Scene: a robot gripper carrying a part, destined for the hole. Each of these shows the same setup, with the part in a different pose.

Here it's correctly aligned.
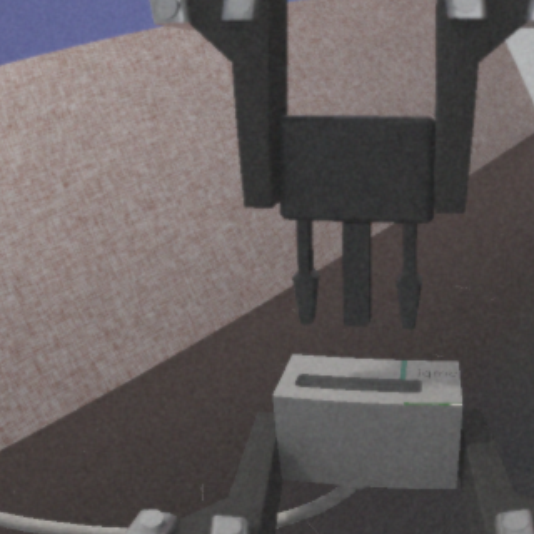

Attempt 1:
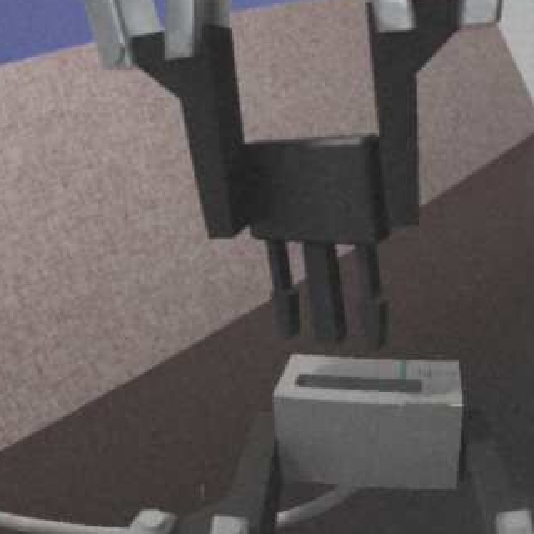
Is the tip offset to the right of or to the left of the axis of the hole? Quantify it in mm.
5 mm left

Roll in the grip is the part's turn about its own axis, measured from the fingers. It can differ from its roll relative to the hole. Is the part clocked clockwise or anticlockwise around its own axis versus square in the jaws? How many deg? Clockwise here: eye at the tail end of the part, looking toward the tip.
20.4 degrees clockwise
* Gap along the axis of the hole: 11 mm

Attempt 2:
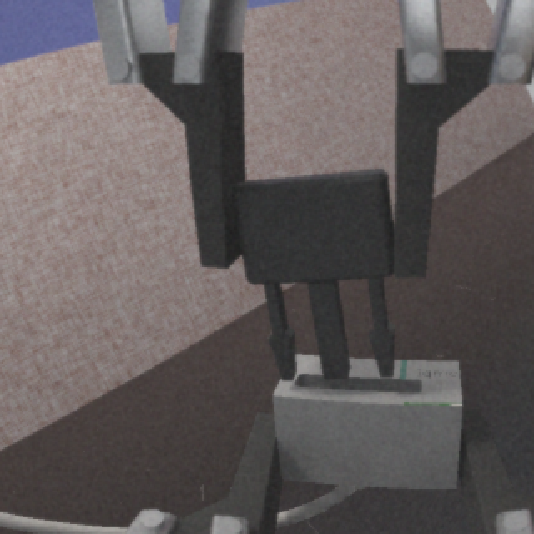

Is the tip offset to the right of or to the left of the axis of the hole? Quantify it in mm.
5 mm left

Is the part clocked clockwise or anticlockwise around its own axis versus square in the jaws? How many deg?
0.0 degrees
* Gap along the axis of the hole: 4 mm

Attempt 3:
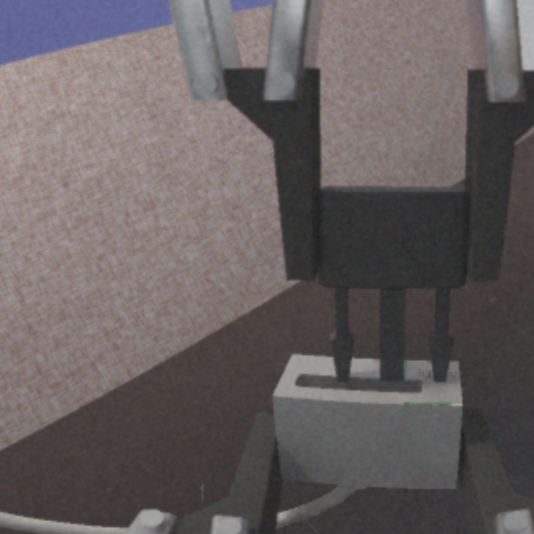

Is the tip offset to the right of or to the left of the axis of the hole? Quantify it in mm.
7 mm right

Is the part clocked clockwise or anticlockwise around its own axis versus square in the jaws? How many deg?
0.0 degrees
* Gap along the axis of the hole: 0 mm

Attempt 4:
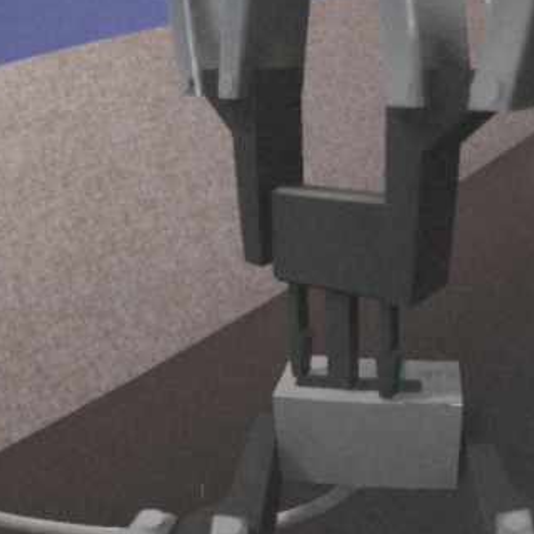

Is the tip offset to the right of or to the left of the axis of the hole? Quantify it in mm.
3 mm left

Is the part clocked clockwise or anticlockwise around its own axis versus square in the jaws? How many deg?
10.0 degrees anticlockwise
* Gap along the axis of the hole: 1 mm

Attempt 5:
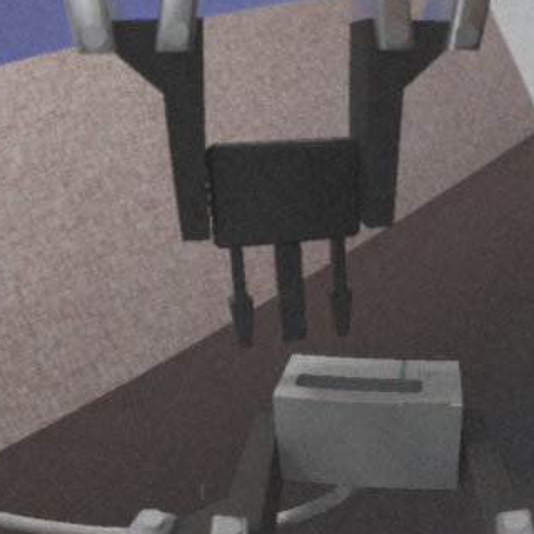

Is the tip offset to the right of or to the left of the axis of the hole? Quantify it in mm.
14 mm left

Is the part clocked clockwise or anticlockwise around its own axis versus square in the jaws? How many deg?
0.0 degrees
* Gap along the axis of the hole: 10 mm

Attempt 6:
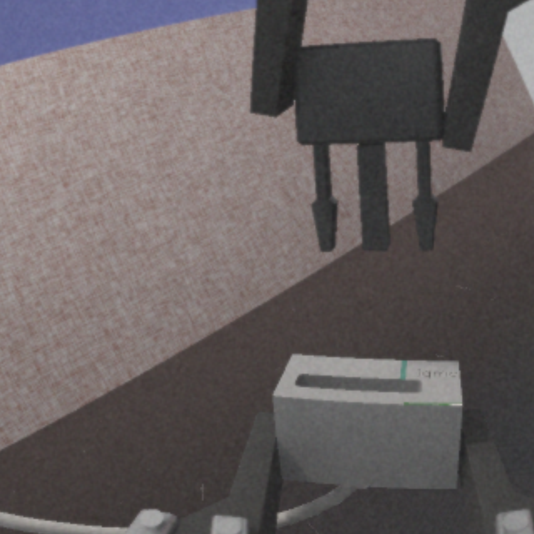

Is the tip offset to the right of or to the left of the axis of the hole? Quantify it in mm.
4 mm right

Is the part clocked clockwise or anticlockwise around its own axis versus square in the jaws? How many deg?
4.4 degrees clockwise
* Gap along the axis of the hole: 31 mm

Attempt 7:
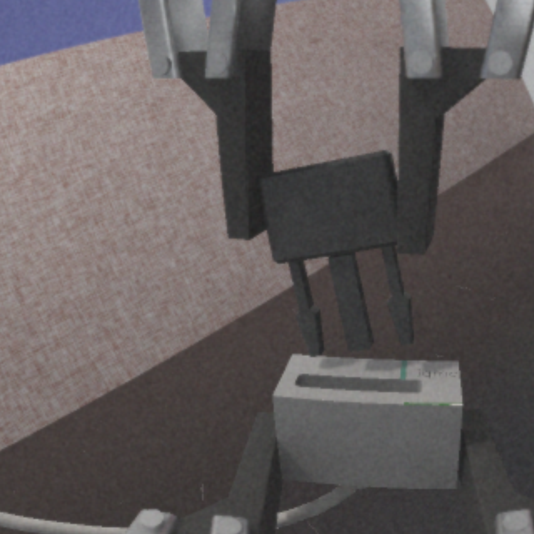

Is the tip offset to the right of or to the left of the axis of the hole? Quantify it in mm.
1 mm right

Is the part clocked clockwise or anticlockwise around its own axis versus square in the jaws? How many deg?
5.6 degrees anticlockwise
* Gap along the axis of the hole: 5 mm
